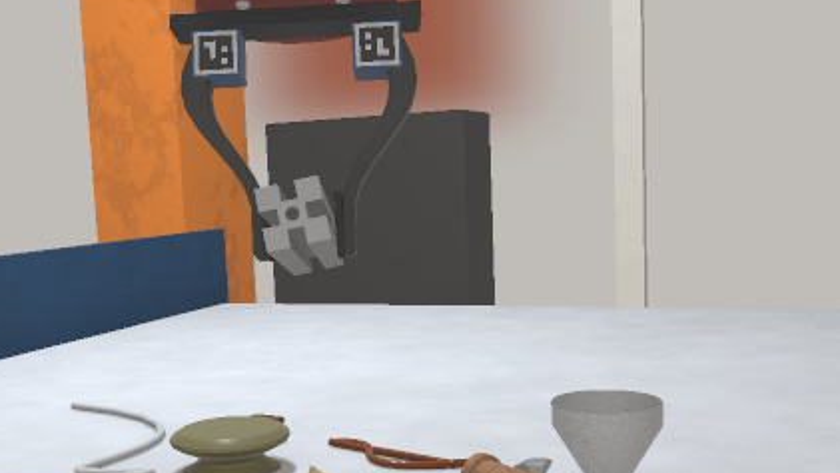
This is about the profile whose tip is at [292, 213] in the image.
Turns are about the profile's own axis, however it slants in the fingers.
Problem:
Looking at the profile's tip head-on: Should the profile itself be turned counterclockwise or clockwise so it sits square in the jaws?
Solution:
Clockwise
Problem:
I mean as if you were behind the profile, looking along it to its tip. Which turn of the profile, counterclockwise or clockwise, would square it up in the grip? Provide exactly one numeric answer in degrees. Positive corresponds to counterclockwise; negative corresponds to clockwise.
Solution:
9.8
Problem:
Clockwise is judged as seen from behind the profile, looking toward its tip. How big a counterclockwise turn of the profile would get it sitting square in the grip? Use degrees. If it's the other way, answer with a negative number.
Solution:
9.8
